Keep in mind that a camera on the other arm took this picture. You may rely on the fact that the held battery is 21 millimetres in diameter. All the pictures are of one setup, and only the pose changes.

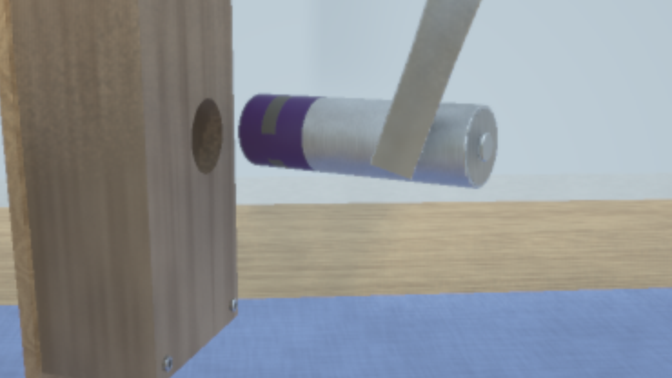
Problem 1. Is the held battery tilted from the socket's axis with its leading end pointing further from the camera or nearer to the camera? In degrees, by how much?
further, 17 degrees

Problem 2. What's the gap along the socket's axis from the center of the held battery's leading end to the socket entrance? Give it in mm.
15 mm

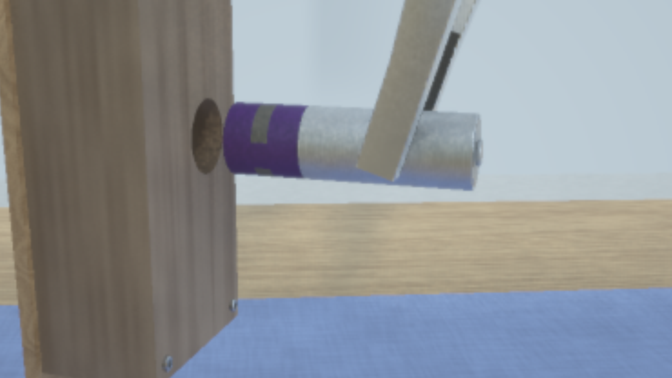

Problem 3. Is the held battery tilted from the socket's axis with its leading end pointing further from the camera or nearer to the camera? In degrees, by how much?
0 degrees

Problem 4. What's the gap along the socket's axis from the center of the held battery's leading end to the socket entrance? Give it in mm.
9 mm

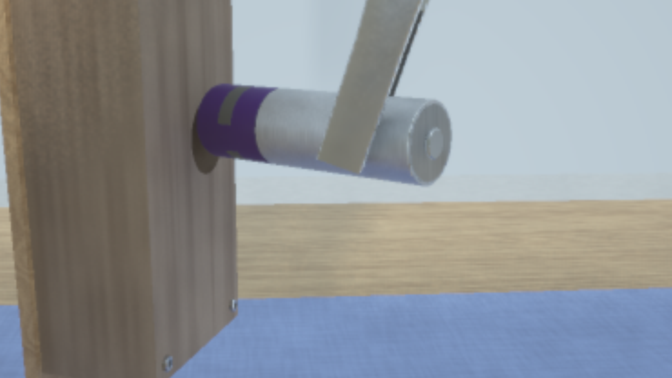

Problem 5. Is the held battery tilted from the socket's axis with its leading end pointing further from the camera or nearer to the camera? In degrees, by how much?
further, 21 degrees

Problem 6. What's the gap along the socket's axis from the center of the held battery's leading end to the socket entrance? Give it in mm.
6 mm

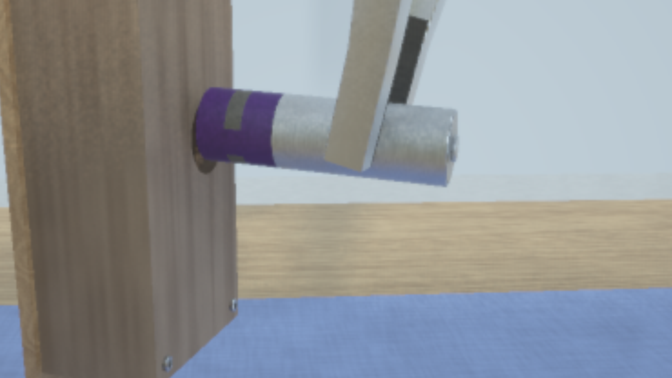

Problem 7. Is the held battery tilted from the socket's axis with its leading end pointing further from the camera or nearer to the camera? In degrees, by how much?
nearer, 1 degree

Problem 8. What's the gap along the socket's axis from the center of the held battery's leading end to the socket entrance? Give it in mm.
3 mm
